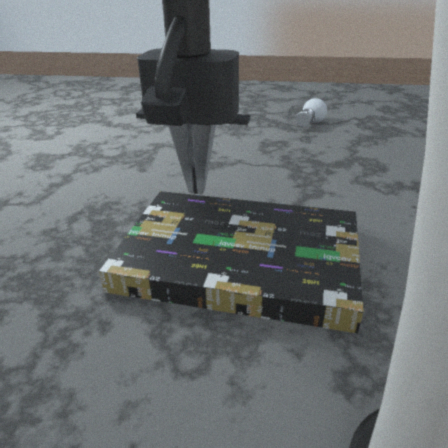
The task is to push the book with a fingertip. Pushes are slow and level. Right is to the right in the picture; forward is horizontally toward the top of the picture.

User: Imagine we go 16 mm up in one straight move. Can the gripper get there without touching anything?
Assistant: Yes.
